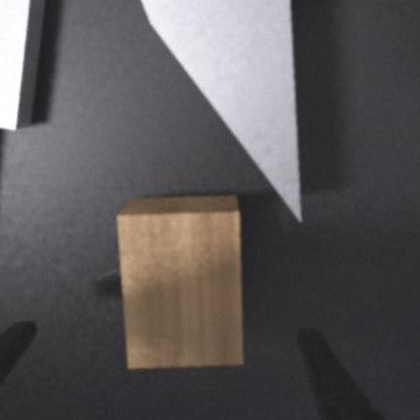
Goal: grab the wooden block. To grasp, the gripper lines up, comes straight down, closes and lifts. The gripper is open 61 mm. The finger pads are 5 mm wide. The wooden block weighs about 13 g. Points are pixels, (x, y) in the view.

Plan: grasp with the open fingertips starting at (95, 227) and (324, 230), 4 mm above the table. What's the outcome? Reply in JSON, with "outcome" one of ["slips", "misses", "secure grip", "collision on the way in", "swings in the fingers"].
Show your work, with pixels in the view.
Way in: clear.
The fingers overlap it by 16 mm from their tips.
Width at the pads: 27 mm
Once gripped, the pads press on it about 5° from head-on.
Weight: about 13 g
Center of mass: (184, 278), 12 mm horizontally from the middle of where it's gripped
The pads can hold that.
Answer: {"outcome": "secure grip"}
